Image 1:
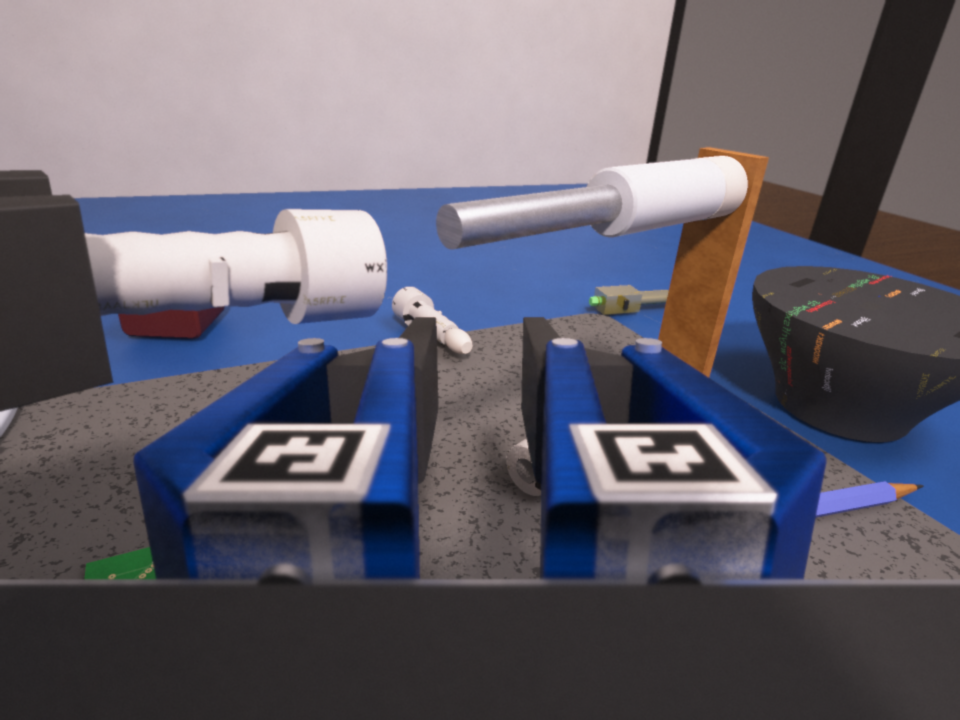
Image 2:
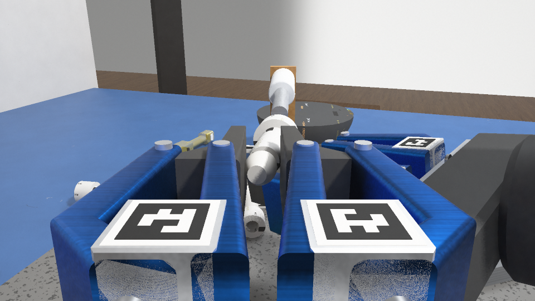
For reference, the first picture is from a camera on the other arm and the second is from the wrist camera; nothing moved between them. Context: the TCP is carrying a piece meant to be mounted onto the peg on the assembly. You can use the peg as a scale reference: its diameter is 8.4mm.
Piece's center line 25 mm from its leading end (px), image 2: (271, 147)
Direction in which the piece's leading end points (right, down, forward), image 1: [0.81, -0.13, 0.57]
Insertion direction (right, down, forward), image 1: [0.78, -0.25, 0.58]
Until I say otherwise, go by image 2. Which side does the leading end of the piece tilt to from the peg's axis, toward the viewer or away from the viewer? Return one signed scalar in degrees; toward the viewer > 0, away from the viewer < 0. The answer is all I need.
-5
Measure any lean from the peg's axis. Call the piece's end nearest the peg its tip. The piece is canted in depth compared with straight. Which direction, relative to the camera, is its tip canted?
Away from the camera
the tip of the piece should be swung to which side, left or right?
left
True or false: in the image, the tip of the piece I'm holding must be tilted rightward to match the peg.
False
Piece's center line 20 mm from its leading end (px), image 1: (244, 269)
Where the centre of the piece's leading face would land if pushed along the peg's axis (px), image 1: (448, 249)
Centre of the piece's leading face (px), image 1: (364, 264)
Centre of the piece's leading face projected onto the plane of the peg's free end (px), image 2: (279, 123)
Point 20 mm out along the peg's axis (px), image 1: (353, 241)
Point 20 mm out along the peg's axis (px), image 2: (278, 126)
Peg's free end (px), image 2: (279, 114)
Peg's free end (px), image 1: (448, 227)
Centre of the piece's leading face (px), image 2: (278, 134)
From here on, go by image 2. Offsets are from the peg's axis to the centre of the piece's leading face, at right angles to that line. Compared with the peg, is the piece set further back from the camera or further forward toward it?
Further back
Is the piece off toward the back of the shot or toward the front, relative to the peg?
Toward the back
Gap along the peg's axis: 18.1 mm
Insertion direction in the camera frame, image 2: [0.06, -0.35, 0.94]
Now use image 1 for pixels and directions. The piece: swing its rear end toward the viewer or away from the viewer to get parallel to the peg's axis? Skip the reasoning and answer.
Toward
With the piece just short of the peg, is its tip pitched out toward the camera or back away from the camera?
Out toward the camera
